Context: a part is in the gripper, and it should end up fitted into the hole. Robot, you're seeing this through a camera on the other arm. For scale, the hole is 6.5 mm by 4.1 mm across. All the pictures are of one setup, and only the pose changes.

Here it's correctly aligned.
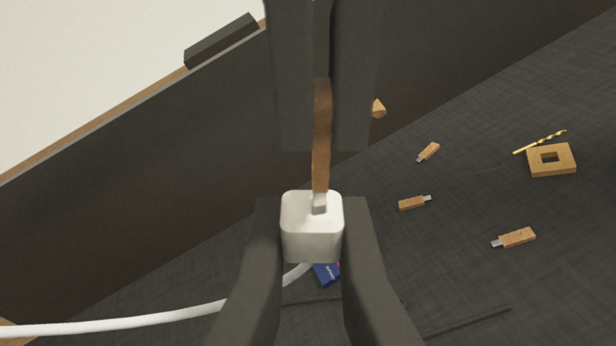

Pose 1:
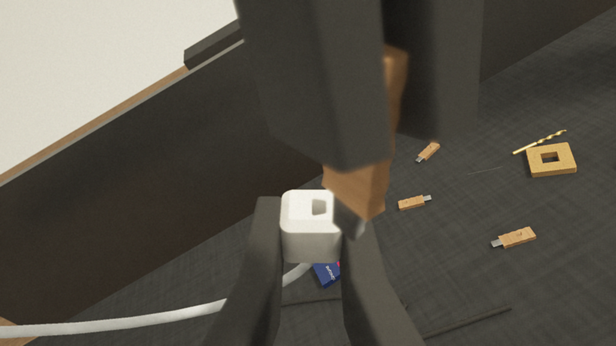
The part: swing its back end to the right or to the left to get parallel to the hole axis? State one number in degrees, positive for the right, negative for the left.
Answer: 1

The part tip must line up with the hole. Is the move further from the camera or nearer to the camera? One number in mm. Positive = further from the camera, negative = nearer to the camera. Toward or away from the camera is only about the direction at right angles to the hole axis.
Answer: 26.3

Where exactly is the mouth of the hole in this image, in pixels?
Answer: (319, 206)

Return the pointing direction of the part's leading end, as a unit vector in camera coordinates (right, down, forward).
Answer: [0.01, 0.77, 0.64]

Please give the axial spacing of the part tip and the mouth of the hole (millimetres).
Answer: 22.5 mm

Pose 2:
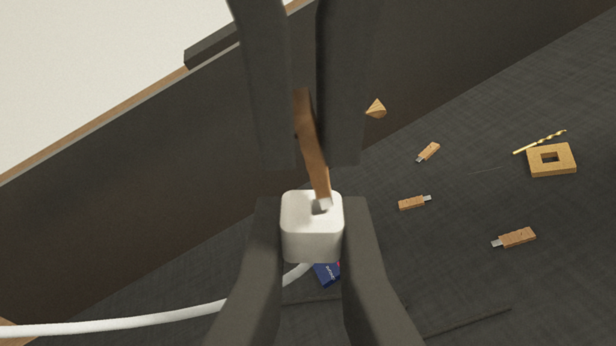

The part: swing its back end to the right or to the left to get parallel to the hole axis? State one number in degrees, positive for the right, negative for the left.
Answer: 11

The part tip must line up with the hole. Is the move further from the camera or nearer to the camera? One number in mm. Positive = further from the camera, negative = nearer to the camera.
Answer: -0.2

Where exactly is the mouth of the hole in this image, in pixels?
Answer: (319, 206)

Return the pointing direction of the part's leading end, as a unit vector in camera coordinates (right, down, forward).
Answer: [0.20, 0.69, 0.70]

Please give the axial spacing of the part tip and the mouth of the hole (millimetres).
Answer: 1.9 mm

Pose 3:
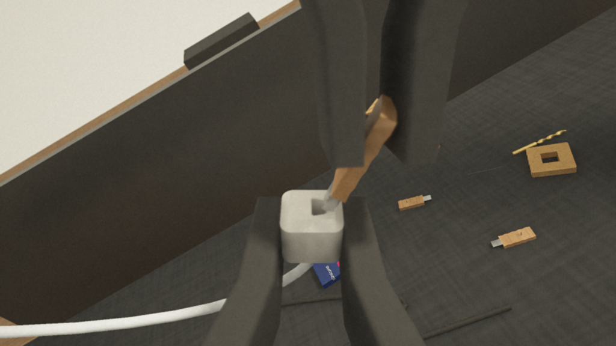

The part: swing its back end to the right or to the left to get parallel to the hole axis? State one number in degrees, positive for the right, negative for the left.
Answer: -21

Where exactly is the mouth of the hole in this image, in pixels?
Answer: (319, 206)

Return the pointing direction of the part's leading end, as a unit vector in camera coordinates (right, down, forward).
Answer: [-0.36, 0.69, 0.63]

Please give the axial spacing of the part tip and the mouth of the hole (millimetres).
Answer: 0.8 mm

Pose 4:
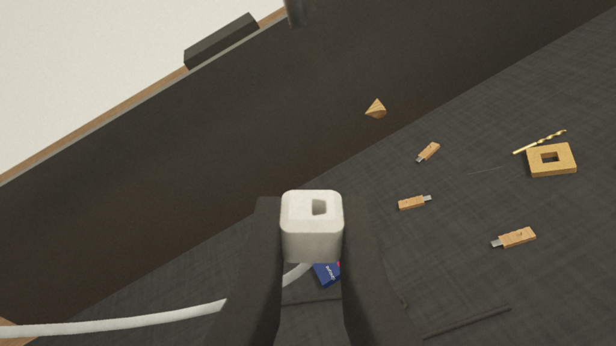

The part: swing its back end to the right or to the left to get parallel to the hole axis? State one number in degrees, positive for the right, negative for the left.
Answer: 15

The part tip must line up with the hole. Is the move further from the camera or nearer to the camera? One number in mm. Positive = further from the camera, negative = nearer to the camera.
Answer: 1.3

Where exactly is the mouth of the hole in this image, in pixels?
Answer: (319, 206)

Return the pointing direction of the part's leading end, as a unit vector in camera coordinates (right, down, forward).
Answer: [0.26, 0.72, 0.64]

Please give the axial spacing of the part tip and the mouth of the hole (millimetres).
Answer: 49.4 mm
